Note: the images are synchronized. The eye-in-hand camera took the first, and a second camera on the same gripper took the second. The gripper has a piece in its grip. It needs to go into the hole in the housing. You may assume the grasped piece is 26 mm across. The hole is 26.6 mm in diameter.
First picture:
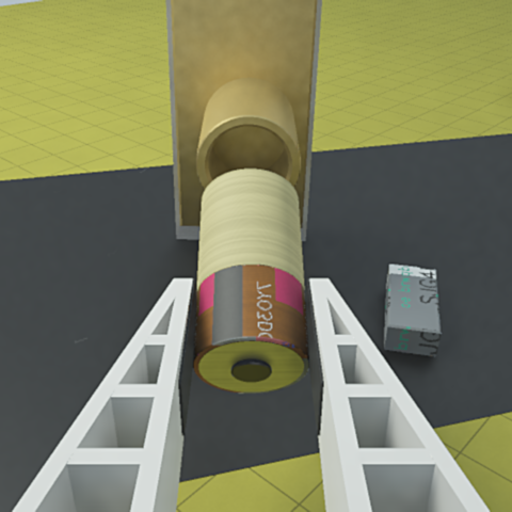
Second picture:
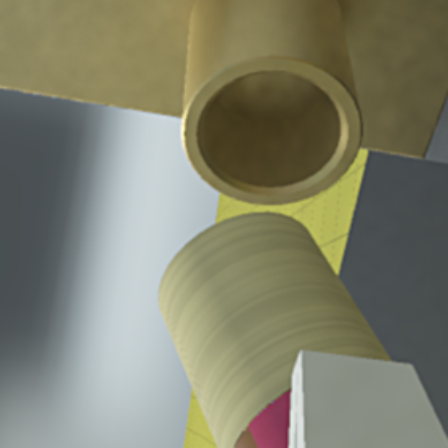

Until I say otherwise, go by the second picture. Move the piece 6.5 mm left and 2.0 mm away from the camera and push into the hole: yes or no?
No. That move goes the wrong way. Swing the piece's back end 21 degrees left and 4 degrees toward the camera, pivoting on its tip. Shift the piece 6.5 mm right and 2.0 mm away from the camera. Then guide it straight in.

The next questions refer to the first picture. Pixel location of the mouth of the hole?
(248, 166)

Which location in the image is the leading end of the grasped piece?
(250, 202)

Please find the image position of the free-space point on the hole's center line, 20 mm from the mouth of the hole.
(248, 192)

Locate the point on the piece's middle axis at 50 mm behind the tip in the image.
(251, 368)

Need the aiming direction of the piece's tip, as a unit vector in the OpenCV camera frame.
[-0.01, -0.78, 0.62]

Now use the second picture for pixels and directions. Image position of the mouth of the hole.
(272, 135)

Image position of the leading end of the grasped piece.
(237, 275)

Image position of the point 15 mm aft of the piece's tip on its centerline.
(275, 347)

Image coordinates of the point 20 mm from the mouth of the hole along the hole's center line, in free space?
(275, 200)

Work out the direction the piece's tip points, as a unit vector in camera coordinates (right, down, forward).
[-0.36, -0.55, 0.76]

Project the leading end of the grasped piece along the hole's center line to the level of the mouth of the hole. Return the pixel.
(237, 127)

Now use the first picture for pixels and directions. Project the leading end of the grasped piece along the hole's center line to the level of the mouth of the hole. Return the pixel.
(250, 146)
